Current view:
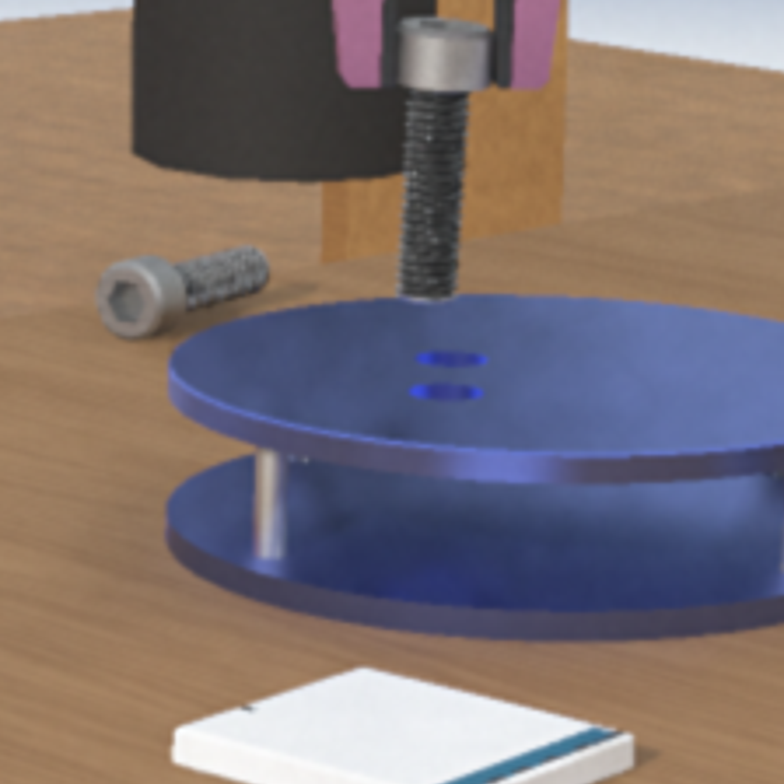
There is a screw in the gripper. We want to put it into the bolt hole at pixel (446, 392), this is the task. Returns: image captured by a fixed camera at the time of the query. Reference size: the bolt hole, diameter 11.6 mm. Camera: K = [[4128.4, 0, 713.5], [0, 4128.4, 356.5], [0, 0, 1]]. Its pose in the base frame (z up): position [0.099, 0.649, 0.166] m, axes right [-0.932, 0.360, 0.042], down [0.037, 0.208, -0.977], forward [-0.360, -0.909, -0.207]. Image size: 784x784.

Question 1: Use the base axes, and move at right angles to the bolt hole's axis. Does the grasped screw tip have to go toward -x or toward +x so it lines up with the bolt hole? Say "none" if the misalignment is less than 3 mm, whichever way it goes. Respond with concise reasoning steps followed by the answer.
Move to the right ≈ 3.5 mm, along [-0.95, 0.30, 0.00]
Move away from the viewer ≈ -13.8 mm, along [-0.30, -0.95, 0.00]
x: 3.5 × -0.95 + -13.8 × -0.3 = 0.8 mm
So: none

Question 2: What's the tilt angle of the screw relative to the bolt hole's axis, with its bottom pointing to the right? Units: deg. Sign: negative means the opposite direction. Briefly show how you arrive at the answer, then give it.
Bottom at [425, 296]
30 mm back along its center line: [439, 106]
If it were straight, that would be at [431, 105]
The difference has a component of 8.0 px to the right
At about 6.53 px/mm, that's 8.0 / 6.53 = 1.2 mm
Its top leans asin(1.2 / 30) = 2° that way, so its bottom points to the left
So: -2

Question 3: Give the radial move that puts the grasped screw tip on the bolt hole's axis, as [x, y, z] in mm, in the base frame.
[0.8, 14.3, 0.0]

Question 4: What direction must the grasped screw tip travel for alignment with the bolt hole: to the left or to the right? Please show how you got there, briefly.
Bottom at [425, 296], bolt hole at [446, 392]
Gap along the axis ≈ 11.9 mm
Pushed straight in, it lands at [423, 372]
Its miss has a component of 23.0 px to the left
Scale that way ≈ 6.51 px/mm
Offset = 23.0 / 6.51 = 3.5 mm
So: Right

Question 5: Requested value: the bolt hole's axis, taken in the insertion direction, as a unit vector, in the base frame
[0.00, 0.00, -1.00]
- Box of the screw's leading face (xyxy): [395, 290, 456, 303]
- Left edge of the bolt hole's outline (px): [408, 391]
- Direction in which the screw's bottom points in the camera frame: [-0.08, 0.97, 0.22]
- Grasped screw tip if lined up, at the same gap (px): [448, 315]
